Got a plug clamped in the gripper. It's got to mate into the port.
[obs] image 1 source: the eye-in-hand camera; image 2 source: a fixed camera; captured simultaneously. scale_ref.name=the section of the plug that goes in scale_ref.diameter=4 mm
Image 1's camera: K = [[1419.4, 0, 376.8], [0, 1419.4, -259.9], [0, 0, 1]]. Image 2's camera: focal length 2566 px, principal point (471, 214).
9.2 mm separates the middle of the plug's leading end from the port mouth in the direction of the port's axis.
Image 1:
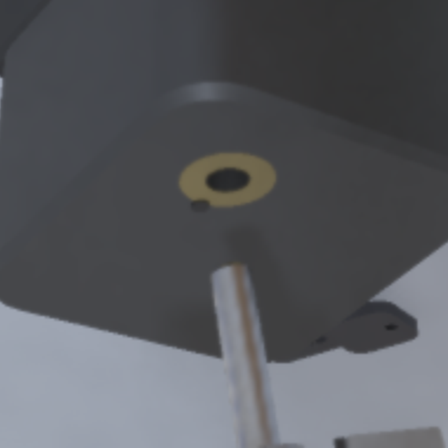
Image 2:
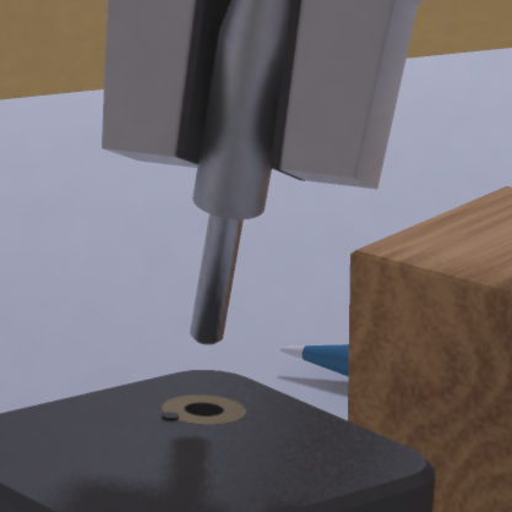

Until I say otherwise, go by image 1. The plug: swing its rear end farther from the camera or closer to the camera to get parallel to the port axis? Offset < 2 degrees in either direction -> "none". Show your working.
If it were straight, the plug would be seen about 61° from end-on
It's seen about 70° from end-on
Its rear end leans 70 - 61 = 9° farther from the camera, so its leading end points closer to the camera
So: closer
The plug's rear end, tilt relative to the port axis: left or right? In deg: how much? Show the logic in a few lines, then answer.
Leading end at (229, 267)
10 mm back along its center line: (246, 370)
If it were straight, that would be at (232, 366)
The difference has a component of 14.2 px right
At about 10.61 px/mm, that's 14.2 / 10.61 = 1.3 mm
Its rear end leans asin(1.3 / 10) = 7° that way, so its leading end points left
So: 7 degrees right
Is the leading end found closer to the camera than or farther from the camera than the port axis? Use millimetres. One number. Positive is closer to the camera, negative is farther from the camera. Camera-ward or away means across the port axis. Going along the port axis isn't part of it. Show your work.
Image 1: leading end at (229, 267), port at (227, 179)
Image 2: leading end at (205, 339), port at (204, 409)
Let g be the gap along the axis, d the offset away from image 1's camera, and s the offset to the right in image 1
s ≈ -0.1 mm
In image 1 it looks 8.3 mm out along the axis: 0.85 g + 0.53 d = 8.3
In image 2 it looks 8.3 mm out along the axis: 0.94 g - 0.33 d - 0.08 s = 8.3
Solving: g = 9.2 mm, d = 1.0 mm
So: -1.0
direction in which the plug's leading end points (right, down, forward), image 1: [-0.23, -0.75, 0.62]
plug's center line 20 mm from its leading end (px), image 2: (231, 187)
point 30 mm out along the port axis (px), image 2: (218, 166)
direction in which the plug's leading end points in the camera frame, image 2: [-0.19, 0.89, 0.42]
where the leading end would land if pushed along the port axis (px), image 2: (201, 412)
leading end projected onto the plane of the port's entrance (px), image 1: (227, 185)
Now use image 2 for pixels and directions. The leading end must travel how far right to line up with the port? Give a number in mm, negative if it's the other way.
0.3
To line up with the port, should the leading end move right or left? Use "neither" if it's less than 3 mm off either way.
neither
